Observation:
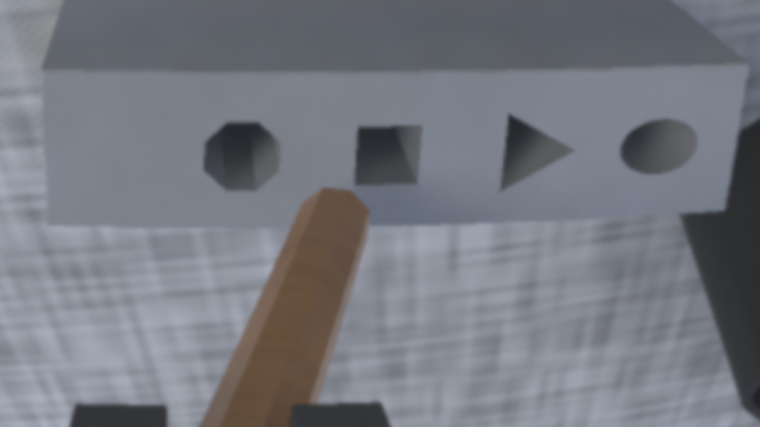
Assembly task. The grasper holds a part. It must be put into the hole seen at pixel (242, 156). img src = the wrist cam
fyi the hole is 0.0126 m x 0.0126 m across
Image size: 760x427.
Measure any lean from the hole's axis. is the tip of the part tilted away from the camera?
yes
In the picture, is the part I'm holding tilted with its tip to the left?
No
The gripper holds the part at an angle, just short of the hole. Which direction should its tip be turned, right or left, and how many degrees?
Left, 14 degrees
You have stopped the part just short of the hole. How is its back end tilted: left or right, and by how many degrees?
Left, 14°
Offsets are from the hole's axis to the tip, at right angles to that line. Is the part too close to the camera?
No.
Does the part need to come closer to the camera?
Yes.
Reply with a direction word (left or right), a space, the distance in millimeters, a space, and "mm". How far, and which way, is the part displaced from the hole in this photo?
right 13 mm
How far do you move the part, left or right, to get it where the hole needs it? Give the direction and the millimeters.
13 mm left
